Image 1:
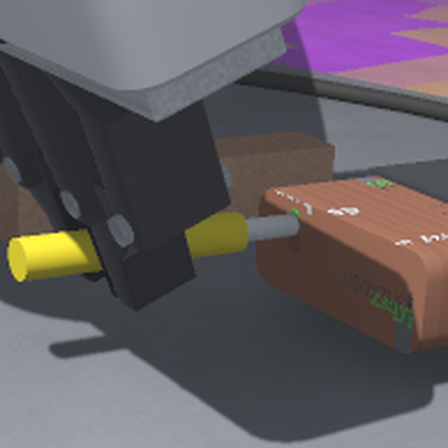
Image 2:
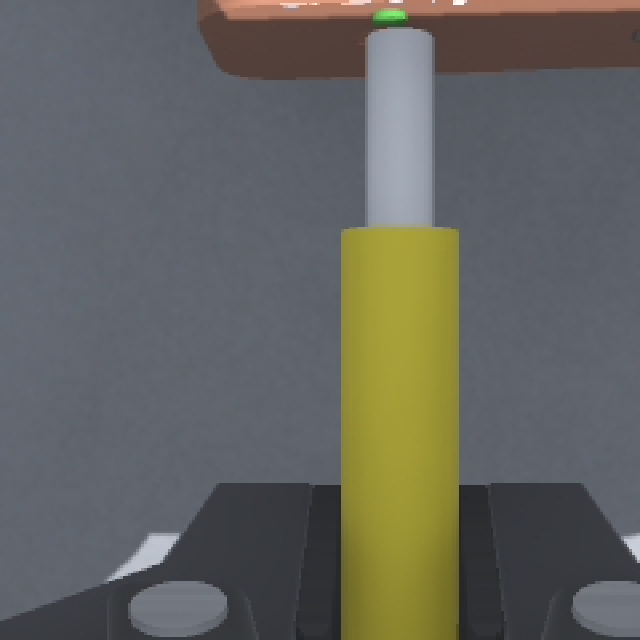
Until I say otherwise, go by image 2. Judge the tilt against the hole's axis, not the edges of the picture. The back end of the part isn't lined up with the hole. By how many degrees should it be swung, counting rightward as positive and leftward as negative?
+2.2°

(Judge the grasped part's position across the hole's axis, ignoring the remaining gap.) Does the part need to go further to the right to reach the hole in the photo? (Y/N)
N

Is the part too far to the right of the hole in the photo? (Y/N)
Y

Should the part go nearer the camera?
No

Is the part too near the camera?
Yes
